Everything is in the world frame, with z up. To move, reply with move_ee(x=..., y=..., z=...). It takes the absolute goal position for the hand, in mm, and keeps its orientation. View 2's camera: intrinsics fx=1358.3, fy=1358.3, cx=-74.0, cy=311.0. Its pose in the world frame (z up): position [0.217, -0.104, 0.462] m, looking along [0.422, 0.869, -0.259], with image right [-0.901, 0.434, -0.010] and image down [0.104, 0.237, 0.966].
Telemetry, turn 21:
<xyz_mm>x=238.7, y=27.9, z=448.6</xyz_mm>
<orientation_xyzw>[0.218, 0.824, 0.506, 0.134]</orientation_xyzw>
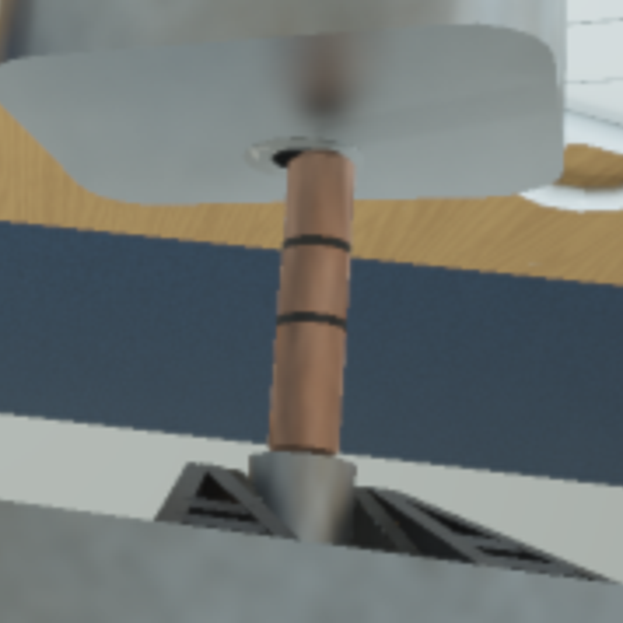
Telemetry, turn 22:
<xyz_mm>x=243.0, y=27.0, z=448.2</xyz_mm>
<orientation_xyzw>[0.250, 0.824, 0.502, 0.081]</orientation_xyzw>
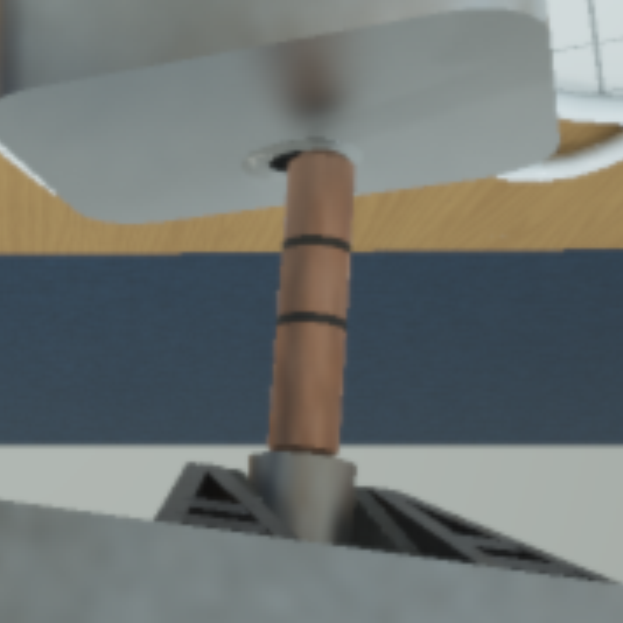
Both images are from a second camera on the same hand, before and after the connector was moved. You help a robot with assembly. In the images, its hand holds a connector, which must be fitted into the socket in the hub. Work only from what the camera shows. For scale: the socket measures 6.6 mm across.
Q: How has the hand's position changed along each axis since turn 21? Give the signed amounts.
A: x=4.3, y=-0.9, z=-0.4
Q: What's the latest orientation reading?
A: [0.250, 0.824, 0.502, 0.081]
